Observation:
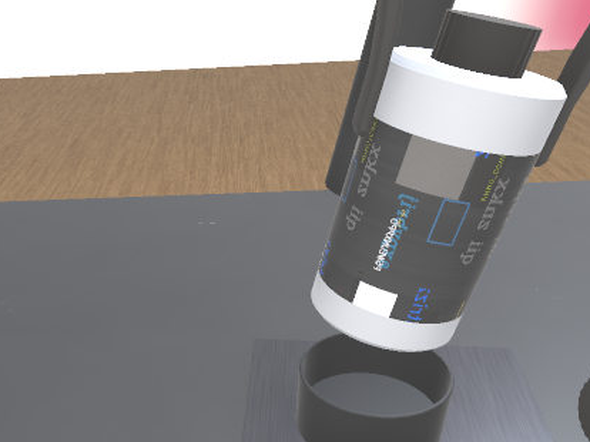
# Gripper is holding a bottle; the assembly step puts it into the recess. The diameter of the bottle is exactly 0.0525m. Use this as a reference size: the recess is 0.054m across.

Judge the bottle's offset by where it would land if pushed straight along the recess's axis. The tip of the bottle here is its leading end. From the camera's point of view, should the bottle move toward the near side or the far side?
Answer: Toward the near side.
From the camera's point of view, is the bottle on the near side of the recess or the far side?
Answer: The far side.
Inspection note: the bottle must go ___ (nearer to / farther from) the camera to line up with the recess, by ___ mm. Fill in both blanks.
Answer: Nearer to, 7 mm
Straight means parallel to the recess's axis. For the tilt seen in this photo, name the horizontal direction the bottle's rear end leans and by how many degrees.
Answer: Right, 11°
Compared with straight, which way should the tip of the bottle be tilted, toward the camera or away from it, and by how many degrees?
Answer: Away from the camera, 4°
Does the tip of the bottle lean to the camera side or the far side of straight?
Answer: It leans to the camera side, by 4°.
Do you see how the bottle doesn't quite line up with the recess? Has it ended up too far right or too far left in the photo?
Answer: It's ended up too far left.
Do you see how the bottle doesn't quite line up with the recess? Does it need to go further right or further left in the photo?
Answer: It needs to go further right.
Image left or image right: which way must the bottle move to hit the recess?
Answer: Image right
